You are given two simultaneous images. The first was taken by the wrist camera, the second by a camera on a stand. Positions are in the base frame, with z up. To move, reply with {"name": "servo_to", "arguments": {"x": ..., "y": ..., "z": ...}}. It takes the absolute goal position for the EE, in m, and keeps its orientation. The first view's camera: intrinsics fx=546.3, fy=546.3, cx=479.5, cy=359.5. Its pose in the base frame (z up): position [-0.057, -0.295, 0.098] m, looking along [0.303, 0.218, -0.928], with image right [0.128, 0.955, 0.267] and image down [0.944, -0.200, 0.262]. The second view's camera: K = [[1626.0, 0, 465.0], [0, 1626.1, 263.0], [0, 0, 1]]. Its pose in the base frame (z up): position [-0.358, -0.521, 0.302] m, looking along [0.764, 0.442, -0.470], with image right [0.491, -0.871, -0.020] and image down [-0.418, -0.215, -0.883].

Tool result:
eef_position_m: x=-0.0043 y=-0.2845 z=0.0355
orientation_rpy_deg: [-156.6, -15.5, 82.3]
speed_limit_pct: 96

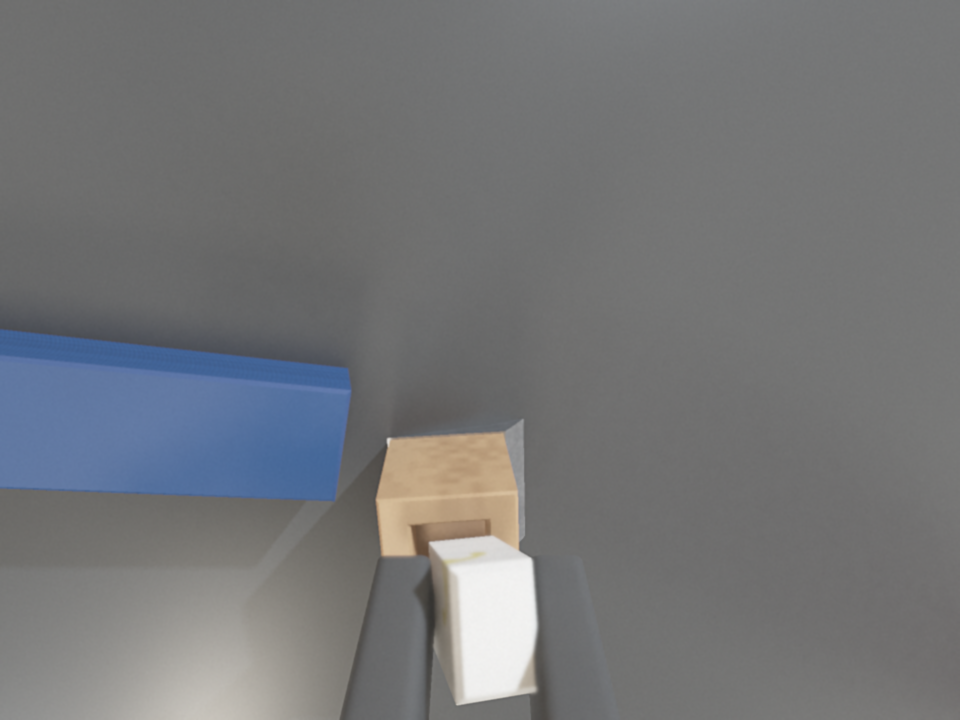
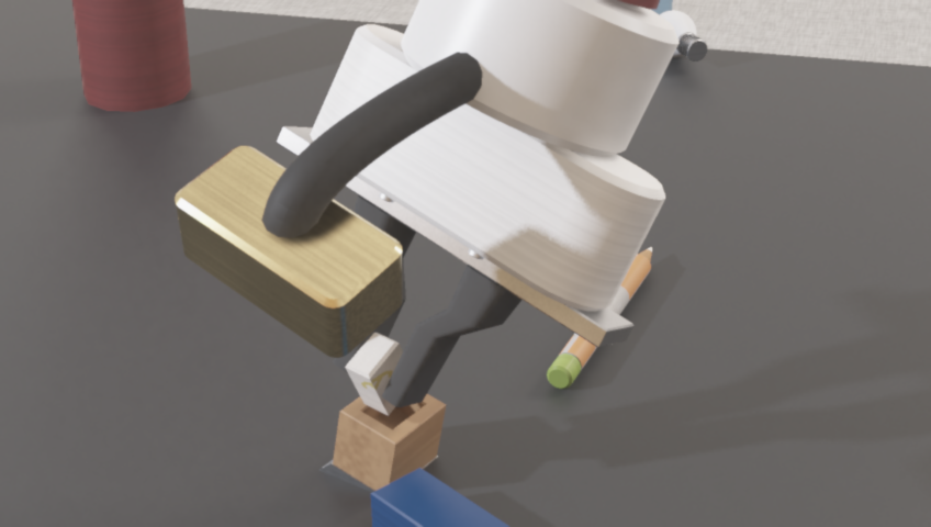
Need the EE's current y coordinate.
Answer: -0.2845 m
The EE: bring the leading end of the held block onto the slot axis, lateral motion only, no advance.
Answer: {"name": "servo_to", "arguments": {"x": -0.0044, "y": -0.2861, "z": 0.0352}}
